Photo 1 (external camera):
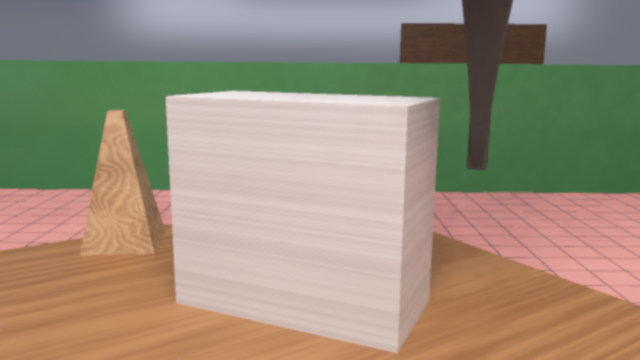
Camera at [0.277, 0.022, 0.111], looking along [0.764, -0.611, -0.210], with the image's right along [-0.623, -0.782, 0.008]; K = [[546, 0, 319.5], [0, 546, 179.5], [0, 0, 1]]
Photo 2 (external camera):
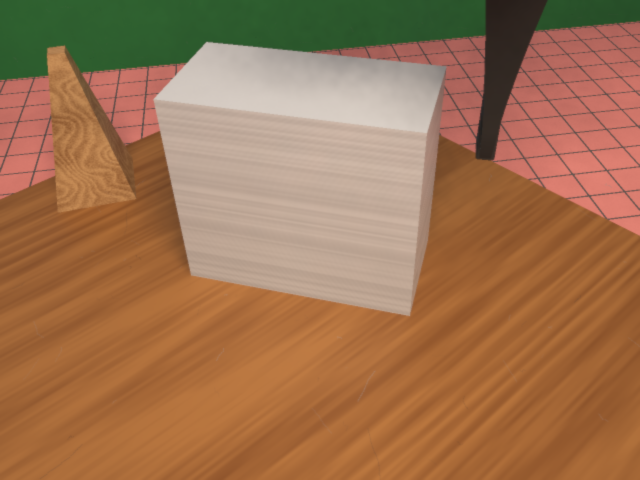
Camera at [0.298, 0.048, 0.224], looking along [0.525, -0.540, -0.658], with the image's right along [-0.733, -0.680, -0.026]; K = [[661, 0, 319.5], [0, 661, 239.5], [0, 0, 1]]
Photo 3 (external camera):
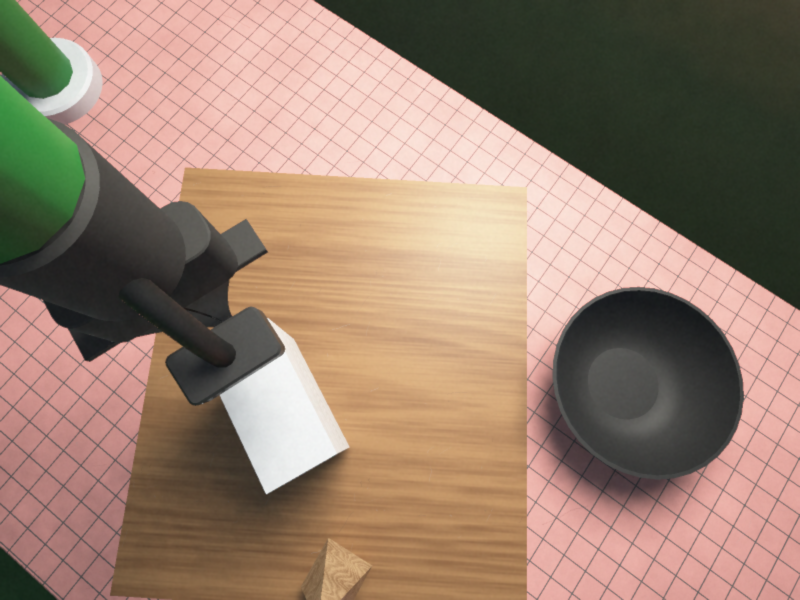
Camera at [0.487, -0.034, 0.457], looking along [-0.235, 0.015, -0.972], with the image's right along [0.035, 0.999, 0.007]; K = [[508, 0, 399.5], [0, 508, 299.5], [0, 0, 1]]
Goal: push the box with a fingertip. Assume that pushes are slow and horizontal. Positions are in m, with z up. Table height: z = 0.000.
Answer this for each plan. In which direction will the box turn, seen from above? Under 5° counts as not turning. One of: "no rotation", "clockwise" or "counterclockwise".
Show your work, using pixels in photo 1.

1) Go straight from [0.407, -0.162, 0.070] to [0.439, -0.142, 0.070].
Center of mass: [303, 203]
Path: [477, 167] to [384, 160]
The line of the push goes through the center of mass.
That leaves almost no lever to turn it.
Answer: no rotation
